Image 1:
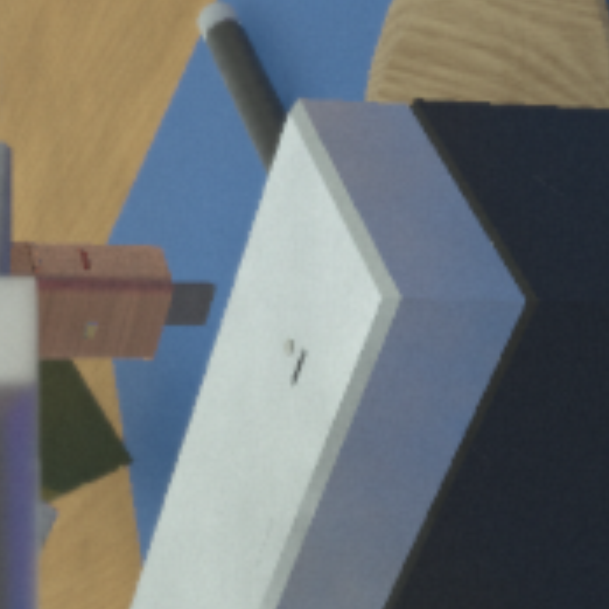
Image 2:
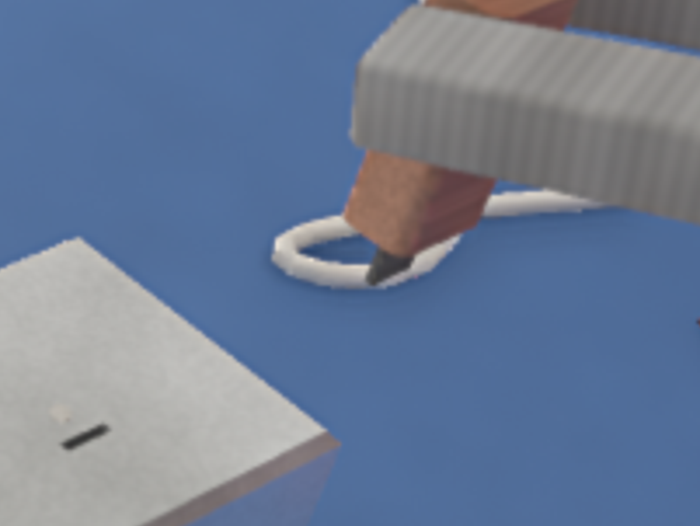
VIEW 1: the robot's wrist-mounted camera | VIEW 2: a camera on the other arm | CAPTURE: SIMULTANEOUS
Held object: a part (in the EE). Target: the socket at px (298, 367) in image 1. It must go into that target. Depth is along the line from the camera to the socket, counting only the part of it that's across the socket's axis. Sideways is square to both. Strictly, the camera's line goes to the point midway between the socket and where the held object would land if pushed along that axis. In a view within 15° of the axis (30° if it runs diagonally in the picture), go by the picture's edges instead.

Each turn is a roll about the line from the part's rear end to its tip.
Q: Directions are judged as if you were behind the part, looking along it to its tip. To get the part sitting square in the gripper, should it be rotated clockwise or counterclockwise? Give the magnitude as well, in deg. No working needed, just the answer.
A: 17 degrees counterclockwise
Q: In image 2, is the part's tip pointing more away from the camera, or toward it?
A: Away
